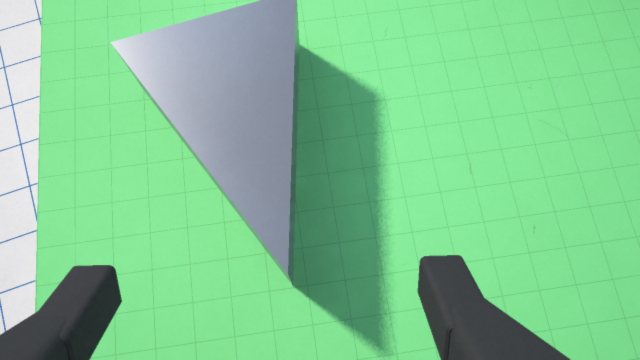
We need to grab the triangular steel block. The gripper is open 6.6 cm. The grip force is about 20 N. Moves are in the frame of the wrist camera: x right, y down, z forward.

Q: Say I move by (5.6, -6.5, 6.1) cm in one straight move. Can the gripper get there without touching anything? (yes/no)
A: no

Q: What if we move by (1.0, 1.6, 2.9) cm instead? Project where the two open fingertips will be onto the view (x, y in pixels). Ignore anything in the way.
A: (196, 321) and (434, 314)

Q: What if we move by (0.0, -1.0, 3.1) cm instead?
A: (162, 224) and (397, 218)
